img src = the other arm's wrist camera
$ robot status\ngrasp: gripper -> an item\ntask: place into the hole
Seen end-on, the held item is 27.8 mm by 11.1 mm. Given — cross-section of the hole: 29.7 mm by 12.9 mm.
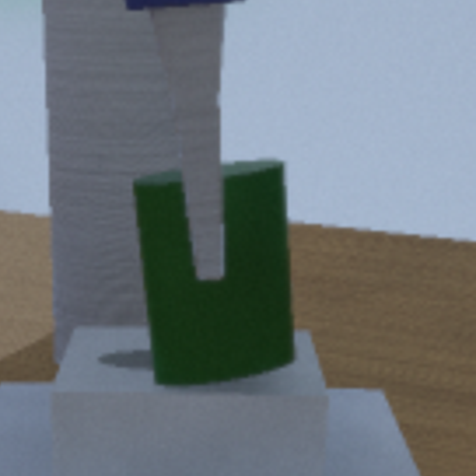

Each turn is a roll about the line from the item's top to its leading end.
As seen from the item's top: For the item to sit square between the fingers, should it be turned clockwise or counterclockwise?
Clockwise
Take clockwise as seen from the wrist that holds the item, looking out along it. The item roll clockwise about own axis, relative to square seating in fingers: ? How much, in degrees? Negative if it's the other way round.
-15
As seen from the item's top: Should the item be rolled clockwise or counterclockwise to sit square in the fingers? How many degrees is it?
Clockwise, 15°
